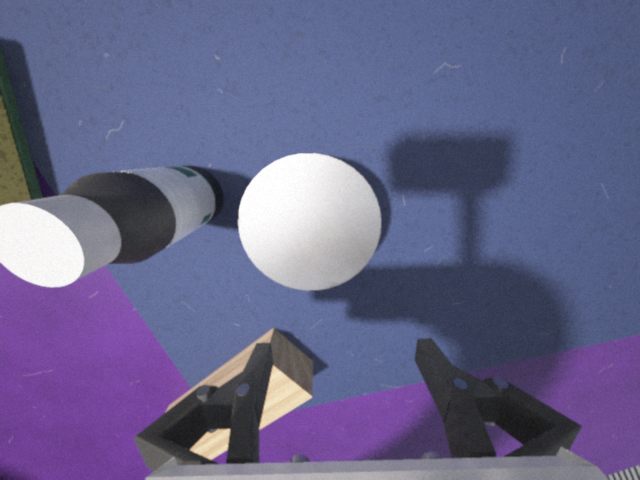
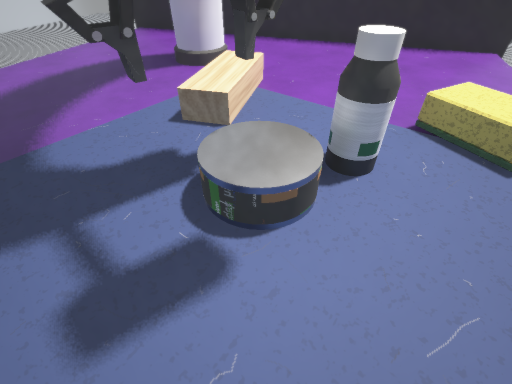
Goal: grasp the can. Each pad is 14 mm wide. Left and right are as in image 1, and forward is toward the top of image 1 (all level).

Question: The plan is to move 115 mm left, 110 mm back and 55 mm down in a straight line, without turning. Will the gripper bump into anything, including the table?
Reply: Yes.
